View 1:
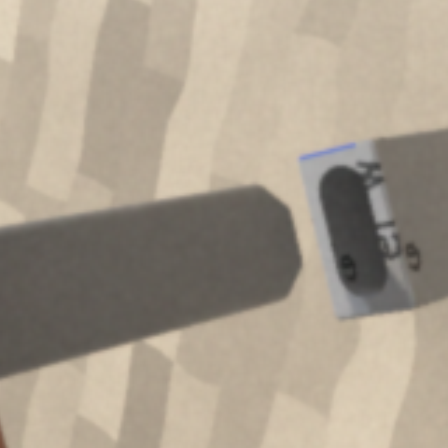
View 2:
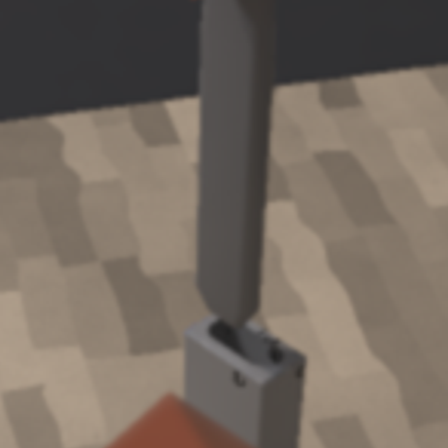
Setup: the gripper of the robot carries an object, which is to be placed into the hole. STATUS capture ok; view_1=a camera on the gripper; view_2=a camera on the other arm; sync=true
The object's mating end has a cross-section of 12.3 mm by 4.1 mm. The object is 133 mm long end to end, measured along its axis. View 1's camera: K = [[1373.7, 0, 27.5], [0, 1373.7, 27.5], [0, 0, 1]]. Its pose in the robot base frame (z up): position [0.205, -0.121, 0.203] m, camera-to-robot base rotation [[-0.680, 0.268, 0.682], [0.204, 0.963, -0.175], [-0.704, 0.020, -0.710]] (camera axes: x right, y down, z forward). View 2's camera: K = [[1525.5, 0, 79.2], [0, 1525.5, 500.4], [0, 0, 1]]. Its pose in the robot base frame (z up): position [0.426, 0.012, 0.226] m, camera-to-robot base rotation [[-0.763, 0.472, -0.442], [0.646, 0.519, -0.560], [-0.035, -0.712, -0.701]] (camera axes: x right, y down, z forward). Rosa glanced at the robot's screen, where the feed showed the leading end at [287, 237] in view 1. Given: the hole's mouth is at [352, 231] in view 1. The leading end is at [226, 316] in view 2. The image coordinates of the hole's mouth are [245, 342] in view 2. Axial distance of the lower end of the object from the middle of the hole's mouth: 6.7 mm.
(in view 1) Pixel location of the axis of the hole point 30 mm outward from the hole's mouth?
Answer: [176, 272]

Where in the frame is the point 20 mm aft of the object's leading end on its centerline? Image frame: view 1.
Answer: [167, 264]

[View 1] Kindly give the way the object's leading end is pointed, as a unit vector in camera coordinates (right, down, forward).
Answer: [0.70, -0.02, 0.71]

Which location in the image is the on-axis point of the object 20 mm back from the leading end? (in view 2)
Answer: [231, 205]

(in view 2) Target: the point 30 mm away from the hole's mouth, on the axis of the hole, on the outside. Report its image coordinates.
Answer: [253, 179]

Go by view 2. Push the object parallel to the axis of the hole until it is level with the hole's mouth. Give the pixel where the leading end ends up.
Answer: [225, 350]

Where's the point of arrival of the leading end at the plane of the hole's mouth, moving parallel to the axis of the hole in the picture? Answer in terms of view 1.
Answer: [322, 229]

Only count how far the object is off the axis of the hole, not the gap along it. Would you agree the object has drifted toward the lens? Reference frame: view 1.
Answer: No

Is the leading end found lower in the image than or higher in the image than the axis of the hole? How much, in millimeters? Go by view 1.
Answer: 0.8 mm higher

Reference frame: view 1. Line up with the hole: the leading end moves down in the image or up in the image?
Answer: down

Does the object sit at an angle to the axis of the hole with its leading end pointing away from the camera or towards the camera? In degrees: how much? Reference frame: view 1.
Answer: 0.1 degrees away

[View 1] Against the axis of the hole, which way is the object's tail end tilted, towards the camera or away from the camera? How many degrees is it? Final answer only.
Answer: 0.1 degrees towards

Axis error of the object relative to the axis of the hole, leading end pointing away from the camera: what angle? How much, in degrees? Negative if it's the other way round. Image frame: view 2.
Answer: -0.1

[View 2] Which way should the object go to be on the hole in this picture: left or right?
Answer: right

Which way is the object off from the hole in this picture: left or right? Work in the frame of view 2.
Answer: left
